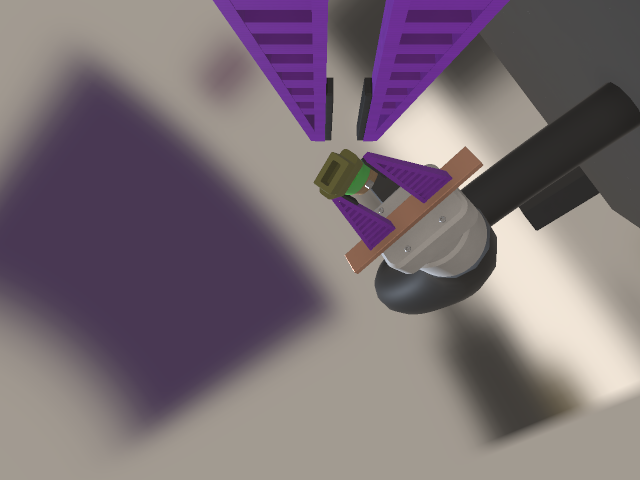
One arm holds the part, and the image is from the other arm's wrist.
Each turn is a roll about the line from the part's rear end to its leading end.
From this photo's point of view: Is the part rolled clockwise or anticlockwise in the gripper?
Anticlockwise
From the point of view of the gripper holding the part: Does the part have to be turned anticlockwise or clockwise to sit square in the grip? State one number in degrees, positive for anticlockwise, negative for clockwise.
14
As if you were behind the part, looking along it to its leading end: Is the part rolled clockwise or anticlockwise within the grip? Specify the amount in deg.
14° clockwise
